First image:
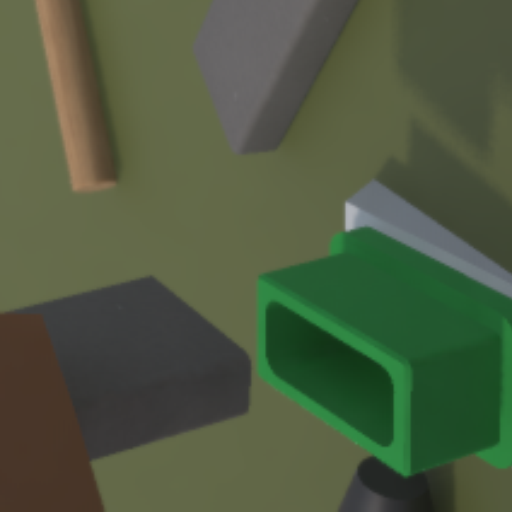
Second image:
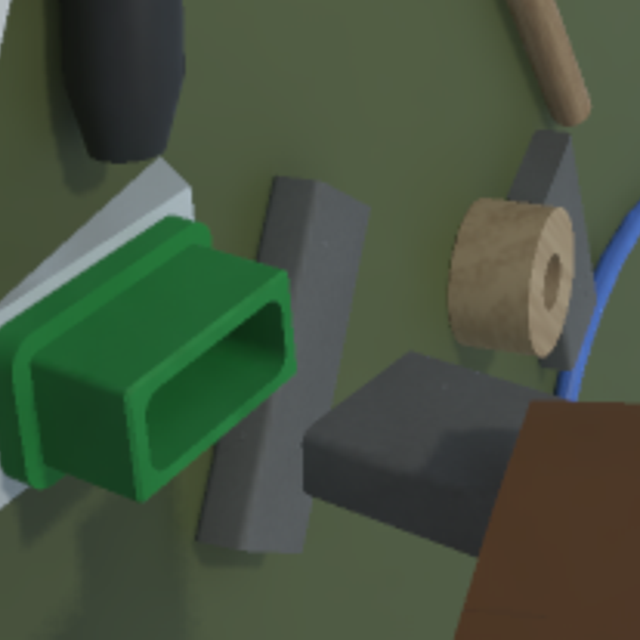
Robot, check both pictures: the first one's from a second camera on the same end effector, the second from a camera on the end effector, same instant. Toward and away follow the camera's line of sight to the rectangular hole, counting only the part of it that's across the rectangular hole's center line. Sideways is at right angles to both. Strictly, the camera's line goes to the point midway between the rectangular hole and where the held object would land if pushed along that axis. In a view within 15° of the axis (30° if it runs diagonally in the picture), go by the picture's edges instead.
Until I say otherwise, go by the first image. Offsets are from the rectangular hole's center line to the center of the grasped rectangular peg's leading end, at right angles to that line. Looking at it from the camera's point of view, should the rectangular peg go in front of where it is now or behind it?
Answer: front
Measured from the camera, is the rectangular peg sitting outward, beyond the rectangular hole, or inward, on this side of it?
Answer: Outward
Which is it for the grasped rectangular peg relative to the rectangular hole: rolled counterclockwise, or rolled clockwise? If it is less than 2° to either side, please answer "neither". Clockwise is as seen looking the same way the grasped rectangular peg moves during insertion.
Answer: Clockwise
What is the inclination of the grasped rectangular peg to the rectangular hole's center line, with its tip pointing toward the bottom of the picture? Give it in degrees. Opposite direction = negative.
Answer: 0.1
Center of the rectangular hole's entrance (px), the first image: [326, 370]
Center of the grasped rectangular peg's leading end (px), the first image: [195, 342]
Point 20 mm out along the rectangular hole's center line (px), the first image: [153, 421]
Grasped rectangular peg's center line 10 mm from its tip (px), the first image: [107, 366]
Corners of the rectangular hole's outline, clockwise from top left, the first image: [265, 294], [394, 372], [393, 454], [265, 368]
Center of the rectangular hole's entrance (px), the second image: [219, 382]
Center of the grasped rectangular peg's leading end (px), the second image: [361, 420]
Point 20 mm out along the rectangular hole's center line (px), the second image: [403, 446]
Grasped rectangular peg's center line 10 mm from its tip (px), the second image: [455, 452]
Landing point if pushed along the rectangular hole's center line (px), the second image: [259, 385]
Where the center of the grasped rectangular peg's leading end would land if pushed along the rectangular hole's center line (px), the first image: [291, 315]
